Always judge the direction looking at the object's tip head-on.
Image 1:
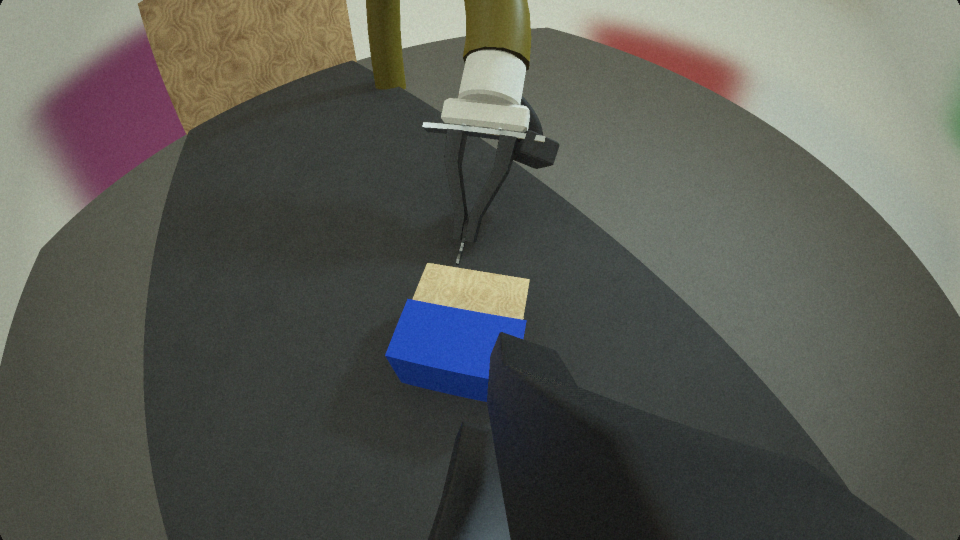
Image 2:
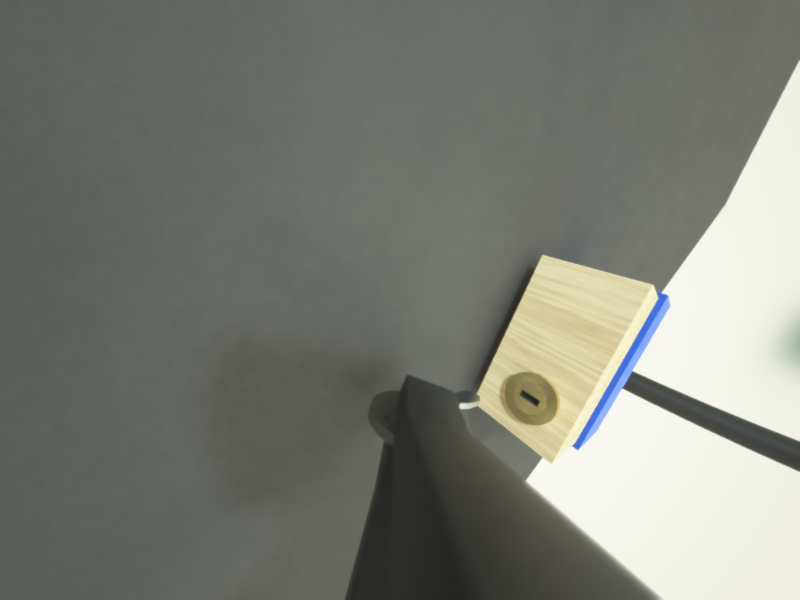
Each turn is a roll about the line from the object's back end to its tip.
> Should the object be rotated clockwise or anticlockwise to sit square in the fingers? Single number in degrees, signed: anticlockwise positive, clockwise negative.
0.0
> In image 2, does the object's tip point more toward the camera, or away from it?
away
